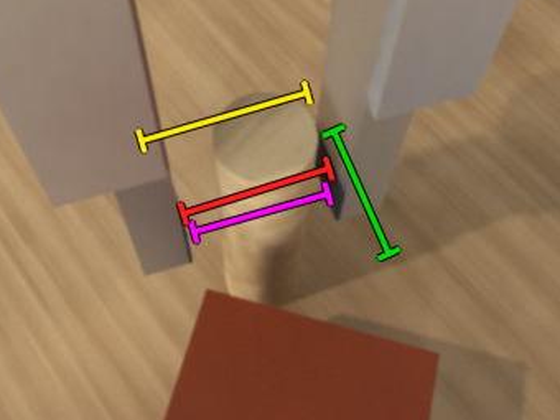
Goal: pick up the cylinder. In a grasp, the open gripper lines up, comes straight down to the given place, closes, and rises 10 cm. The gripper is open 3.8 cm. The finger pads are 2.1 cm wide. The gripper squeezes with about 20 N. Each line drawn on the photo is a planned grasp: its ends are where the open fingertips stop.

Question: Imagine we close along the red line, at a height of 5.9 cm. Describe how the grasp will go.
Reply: It's held firmly, and lifts cleanly.
